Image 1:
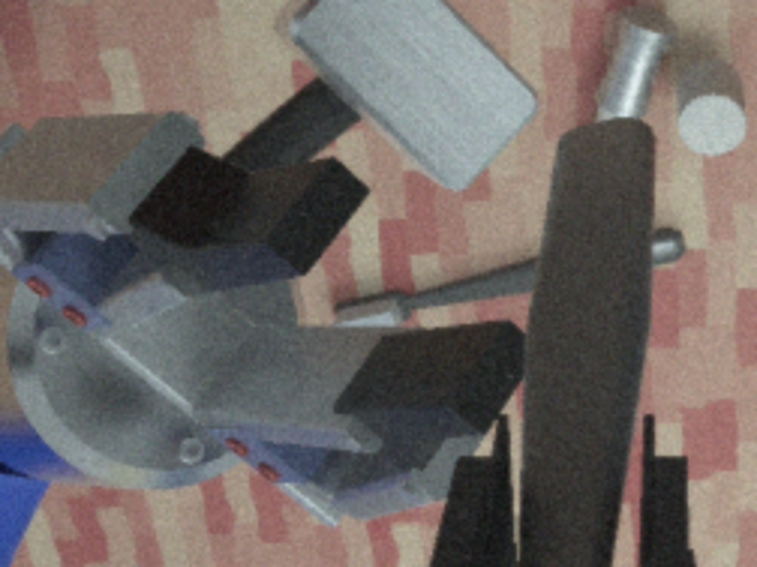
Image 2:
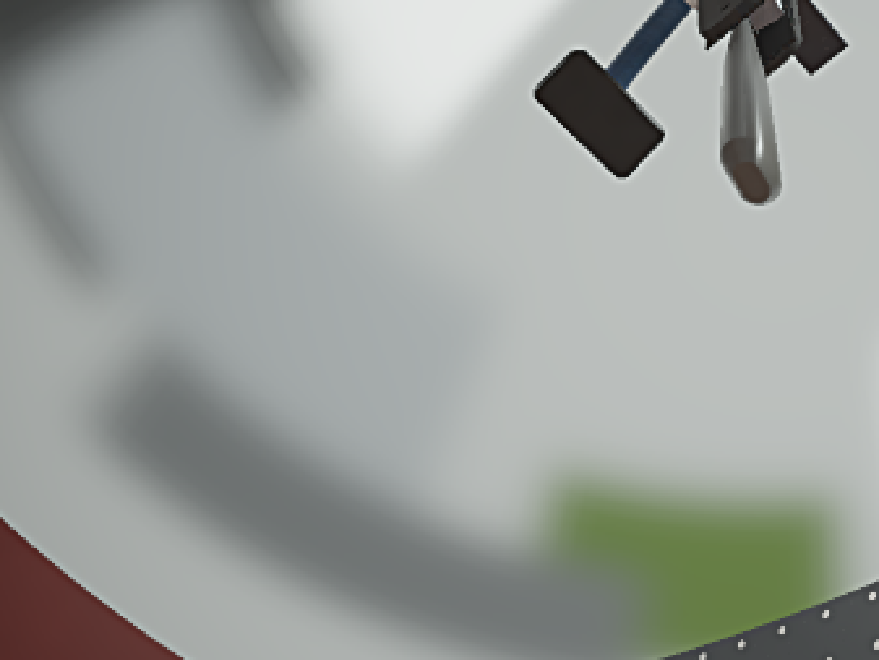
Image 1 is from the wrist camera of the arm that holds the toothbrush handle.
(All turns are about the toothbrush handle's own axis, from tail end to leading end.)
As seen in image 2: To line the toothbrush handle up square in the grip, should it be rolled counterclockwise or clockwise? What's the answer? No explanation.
Counterclockwise
